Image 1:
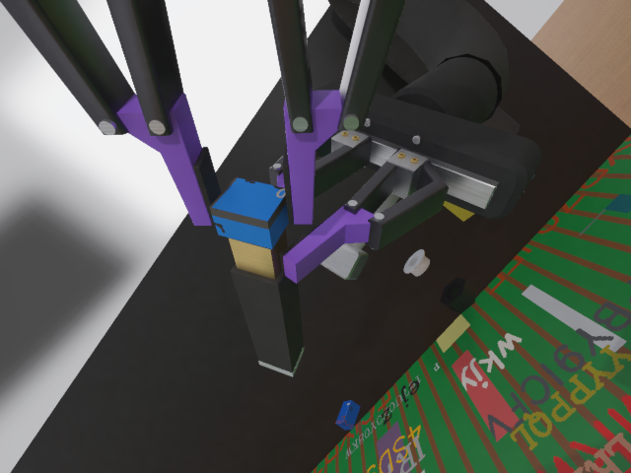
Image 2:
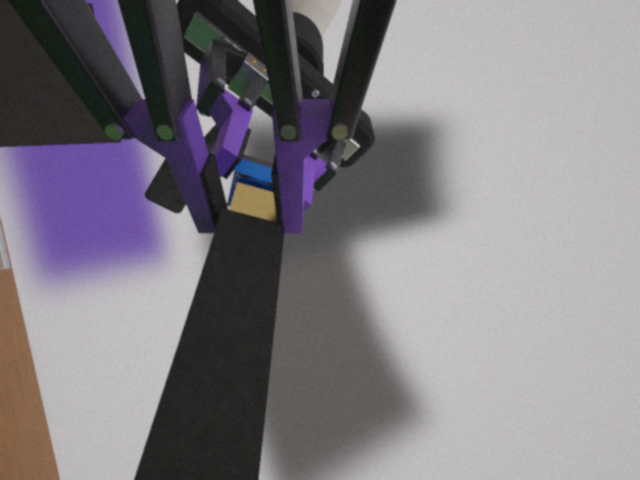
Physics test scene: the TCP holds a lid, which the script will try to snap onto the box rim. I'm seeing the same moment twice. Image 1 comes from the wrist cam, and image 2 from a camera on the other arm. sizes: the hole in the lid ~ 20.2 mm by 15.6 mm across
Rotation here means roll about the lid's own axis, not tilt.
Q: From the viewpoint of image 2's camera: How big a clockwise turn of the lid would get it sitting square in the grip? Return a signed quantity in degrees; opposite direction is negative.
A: 20

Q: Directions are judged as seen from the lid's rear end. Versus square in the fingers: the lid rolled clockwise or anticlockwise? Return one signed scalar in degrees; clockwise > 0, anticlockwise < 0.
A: 20

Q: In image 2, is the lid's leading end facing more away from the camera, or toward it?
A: toward

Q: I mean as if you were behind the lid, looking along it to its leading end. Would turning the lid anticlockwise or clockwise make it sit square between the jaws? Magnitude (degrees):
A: anticlockwise, 20°
